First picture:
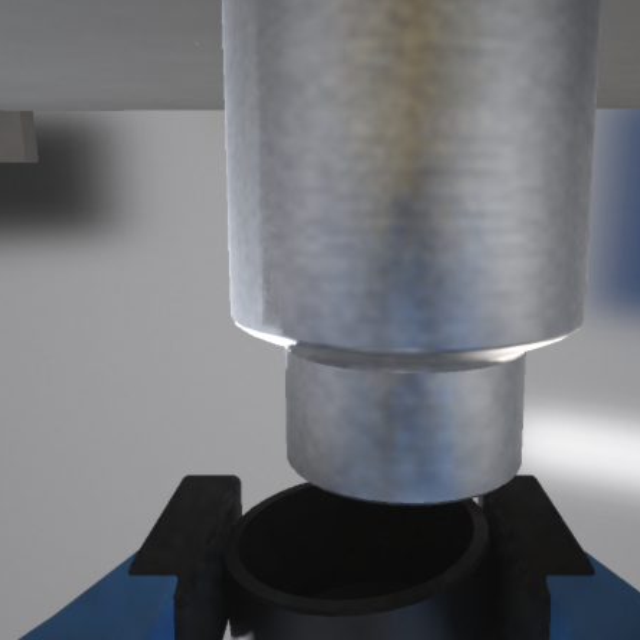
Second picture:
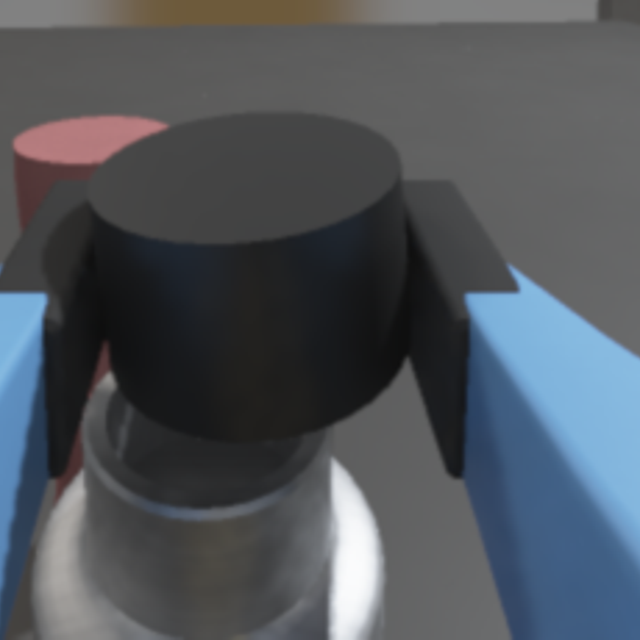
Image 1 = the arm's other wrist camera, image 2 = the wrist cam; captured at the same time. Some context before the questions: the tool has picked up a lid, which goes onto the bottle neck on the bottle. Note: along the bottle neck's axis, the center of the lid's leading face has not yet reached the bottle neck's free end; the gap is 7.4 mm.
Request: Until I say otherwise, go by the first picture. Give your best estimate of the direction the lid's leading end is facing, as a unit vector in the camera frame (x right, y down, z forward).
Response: [-0.09, -0.99, -0.14]

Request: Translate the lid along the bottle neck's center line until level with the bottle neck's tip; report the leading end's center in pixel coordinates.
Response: (355, 453)

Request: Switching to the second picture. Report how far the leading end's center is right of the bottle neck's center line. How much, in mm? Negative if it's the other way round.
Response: +4

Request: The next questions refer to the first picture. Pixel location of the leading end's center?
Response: (355, 527)

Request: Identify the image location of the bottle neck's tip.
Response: (402, 453)

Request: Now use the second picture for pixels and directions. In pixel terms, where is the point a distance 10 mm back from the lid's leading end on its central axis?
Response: (249, 220)

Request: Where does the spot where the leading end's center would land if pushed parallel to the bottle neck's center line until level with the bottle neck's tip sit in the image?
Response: (259, 407)

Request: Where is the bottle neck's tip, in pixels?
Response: (208, 406)

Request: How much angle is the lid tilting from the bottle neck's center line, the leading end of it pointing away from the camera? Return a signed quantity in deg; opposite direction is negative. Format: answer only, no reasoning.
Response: 0

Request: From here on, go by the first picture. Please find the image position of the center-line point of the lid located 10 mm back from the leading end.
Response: (364, 623)

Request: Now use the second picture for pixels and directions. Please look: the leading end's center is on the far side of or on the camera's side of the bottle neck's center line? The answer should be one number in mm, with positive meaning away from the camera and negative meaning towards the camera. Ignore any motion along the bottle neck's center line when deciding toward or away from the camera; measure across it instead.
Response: 0

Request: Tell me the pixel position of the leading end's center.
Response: (259, 329)

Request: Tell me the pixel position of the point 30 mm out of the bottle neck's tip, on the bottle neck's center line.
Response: (206, 75)
